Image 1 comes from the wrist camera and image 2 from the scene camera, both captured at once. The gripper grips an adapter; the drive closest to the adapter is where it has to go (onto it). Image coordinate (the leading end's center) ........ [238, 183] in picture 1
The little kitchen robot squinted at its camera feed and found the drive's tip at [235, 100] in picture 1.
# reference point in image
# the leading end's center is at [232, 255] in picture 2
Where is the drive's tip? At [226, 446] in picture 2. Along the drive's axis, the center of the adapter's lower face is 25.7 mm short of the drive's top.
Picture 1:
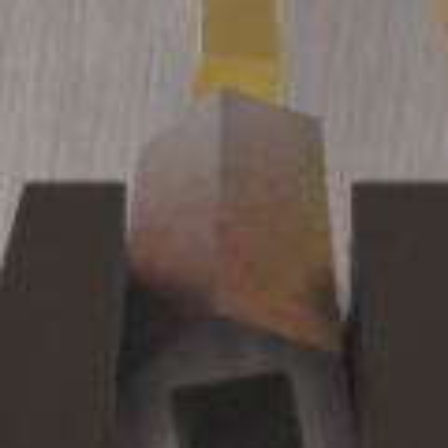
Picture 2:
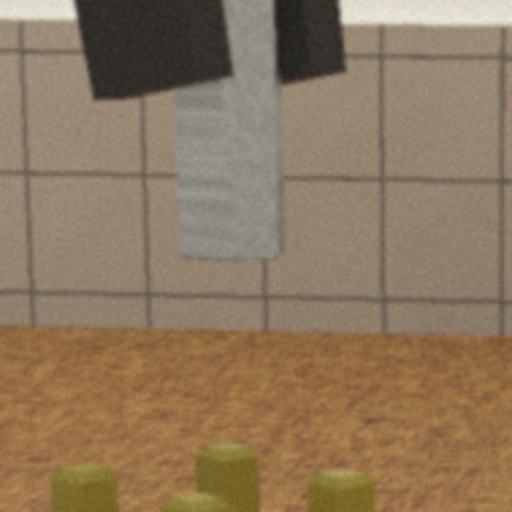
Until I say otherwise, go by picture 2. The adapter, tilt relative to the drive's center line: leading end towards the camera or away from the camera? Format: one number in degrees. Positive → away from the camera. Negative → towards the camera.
0
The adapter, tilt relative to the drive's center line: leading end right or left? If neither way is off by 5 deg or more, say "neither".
neither
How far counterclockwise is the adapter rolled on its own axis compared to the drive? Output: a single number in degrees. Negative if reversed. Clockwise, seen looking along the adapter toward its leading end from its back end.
16
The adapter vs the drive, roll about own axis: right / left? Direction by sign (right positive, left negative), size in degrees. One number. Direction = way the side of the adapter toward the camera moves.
16
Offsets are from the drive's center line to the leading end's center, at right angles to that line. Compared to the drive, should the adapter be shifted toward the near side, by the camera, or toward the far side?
Toward the far side, 1.9 mm.
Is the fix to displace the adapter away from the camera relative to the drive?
Yes
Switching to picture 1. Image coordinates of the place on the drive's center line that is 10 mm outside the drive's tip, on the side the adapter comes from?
[235, 141]
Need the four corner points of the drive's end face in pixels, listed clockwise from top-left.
[206, 65], [272, 72], [265, 135], [199, 128]
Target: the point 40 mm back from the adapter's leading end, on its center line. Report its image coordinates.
[238, 433]
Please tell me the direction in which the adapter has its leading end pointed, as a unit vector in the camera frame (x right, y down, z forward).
[0.00, -0.21, 0.98]
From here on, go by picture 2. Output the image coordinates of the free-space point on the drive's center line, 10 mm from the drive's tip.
[224, 371]
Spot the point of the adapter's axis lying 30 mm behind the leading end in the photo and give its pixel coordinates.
[227, 20]
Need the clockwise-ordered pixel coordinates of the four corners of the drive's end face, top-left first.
[198, 445], [230, 440], [254, 446], [222, 451]
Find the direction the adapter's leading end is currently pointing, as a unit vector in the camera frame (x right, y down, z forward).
[-0.01, 0.97, 0.23]
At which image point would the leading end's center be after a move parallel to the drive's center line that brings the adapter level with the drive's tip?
[237, 448]
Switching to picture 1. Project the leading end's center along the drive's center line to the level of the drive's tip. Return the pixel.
[238, 71]
